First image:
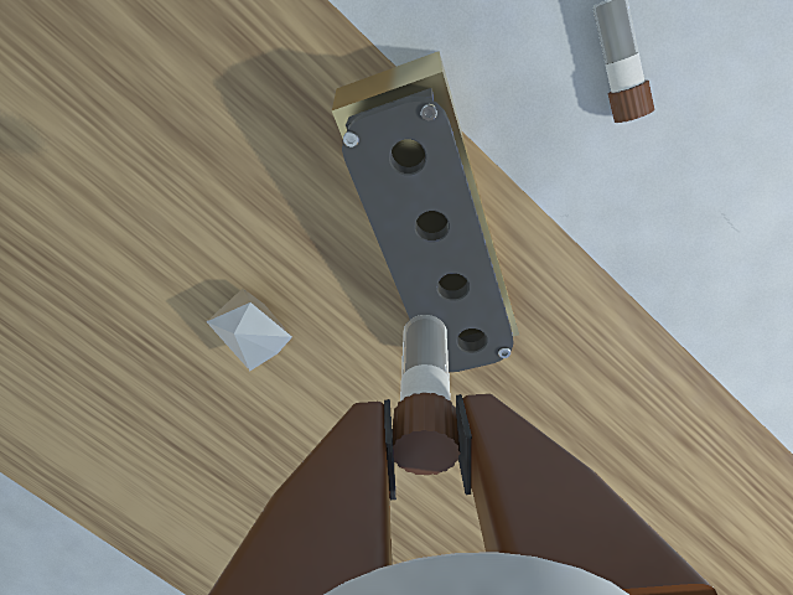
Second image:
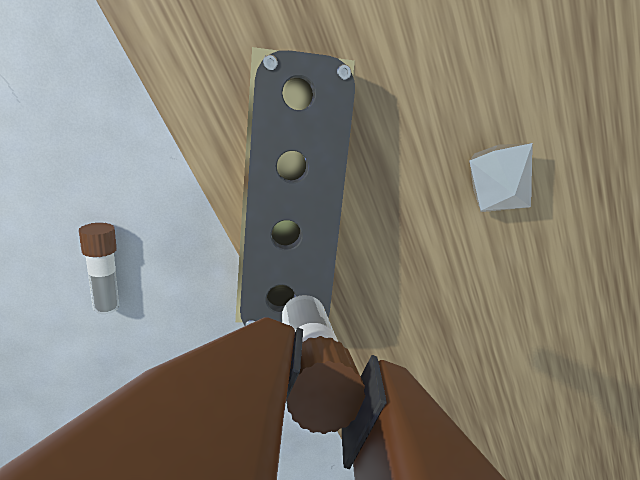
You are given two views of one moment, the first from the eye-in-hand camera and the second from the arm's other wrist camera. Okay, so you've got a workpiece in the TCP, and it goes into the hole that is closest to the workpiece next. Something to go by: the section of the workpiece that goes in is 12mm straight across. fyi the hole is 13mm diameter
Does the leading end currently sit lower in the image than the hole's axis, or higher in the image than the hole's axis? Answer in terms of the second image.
lower
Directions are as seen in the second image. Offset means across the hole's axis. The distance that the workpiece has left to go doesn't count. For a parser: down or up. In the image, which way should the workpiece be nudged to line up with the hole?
up
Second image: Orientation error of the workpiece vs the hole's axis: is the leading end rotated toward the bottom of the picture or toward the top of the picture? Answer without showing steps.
down
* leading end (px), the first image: (425, 330)
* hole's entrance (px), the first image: (431, 226)
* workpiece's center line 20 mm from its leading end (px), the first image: (425, 379)
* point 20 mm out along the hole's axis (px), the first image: (431, 250)
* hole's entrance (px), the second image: (286, 235)
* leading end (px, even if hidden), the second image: (303, 314)
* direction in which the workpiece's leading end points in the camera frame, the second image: [-0.14, -0.21, 0.97]
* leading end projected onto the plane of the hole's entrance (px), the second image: (286, 245)
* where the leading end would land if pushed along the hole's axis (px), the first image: (427, 216)
